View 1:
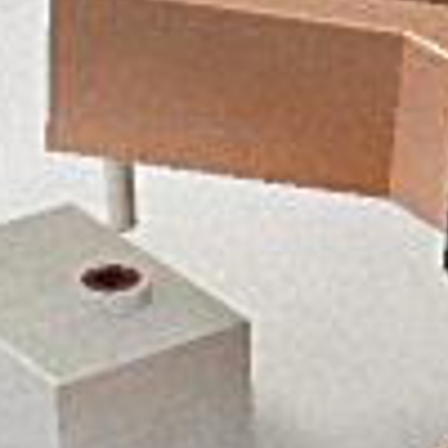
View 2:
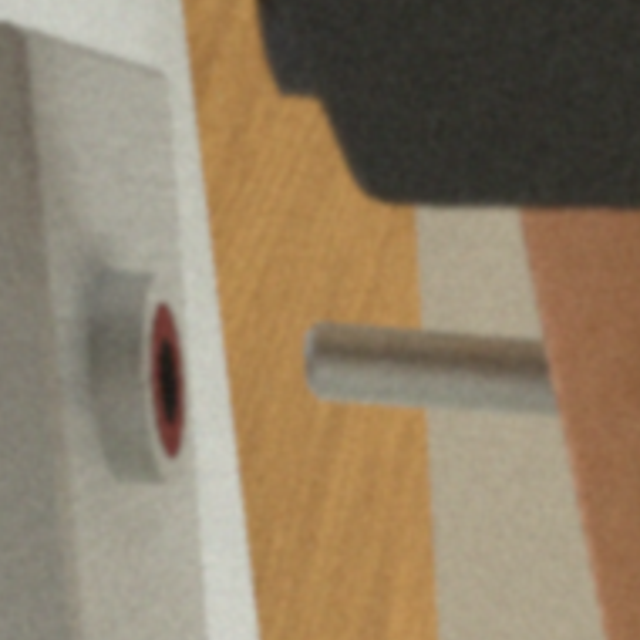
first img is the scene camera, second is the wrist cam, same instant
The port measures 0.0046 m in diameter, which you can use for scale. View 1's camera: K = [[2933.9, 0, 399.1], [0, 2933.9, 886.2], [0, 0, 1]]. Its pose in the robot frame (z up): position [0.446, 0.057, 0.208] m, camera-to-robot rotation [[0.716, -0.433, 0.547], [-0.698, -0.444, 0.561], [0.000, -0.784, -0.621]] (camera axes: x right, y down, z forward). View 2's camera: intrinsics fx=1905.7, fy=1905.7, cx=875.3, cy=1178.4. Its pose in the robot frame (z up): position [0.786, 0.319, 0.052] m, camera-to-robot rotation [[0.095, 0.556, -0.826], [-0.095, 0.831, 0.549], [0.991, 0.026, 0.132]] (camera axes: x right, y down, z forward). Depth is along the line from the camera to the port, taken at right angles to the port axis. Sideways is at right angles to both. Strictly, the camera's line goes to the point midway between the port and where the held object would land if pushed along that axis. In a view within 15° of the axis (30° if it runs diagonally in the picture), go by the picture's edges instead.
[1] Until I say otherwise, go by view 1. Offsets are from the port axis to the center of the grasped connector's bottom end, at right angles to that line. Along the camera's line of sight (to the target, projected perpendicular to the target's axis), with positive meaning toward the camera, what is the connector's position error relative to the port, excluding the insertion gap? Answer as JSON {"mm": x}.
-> {"mm": 0.8}
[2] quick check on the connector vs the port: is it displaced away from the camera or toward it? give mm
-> toward the camera, 0.8 mm
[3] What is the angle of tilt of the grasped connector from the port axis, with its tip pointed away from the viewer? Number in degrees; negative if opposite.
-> 0
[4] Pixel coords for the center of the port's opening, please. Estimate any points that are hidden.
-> [111, 278]
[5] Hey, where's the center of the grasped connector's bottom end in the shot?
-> [123, 227]
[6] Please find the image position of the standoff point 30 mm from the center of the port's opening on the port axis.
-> [97, 66]
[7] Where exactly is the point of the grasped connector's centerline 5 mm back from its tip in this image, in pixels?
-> [120, 193]
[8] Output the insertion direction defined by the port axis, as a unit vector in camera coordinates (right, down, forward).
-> [0.00, 0.78, 0.62]
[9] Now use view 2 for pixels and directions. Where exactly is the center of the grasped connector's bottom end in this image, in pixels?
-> [307, 360]
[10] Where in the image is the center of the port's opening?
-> [167, 381]
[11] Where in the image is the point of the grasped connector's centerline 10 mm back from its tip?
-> [494, 374]
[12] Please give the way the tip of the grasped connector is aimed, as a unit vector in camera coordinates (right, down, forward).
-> [-0.99, -0.02, -0.14]
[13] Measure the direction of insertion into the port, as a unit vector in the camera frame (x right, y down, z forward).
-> [-0.99, -0.03, -0.13]
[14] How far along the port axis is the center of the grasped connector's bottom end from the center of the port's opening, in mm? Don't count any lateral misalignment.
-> 7.8 mm
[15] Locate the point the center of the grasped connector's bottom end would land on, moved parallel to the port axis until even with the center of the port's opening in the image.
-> [159, 348]
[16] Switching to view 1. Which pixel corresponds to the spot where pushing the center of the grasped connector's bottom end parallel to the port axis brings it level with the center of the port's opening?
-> [126, 280]
